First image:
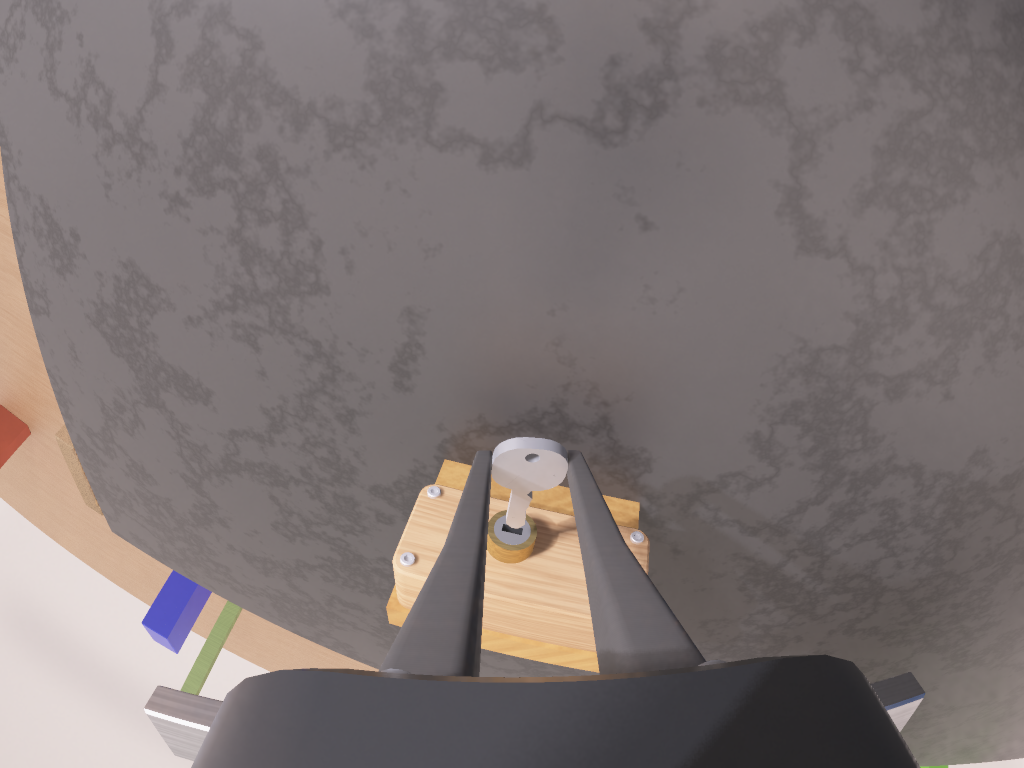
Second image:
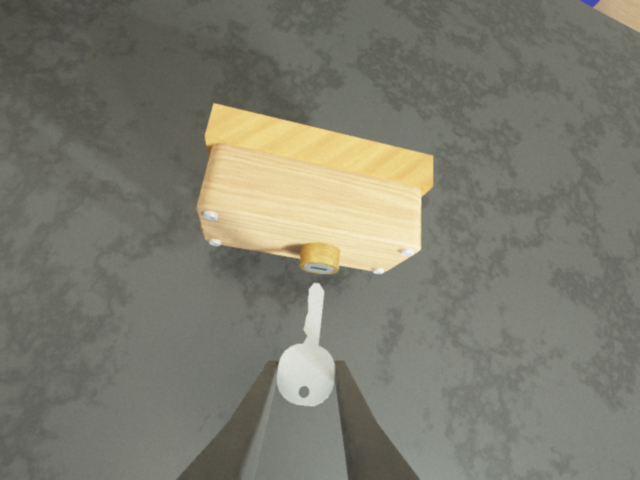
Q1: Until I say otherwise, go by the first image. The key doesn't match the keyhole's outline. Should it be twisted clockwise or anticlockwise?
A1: clockwise
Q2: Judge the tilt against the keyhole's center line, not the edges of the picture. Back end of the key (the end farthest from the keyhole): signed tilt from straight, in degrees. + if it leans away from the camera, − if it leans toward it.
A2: -7°
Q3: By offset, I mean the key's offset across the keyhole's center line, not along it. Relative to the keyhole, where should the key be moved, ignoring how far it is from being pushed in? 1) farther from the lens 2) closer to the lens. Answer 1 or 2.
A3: 1
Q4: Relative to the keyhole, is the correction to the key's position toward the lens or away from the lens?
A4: Away from the lens
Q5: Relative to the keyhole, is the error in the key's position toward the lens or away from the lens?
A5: Toward the lens
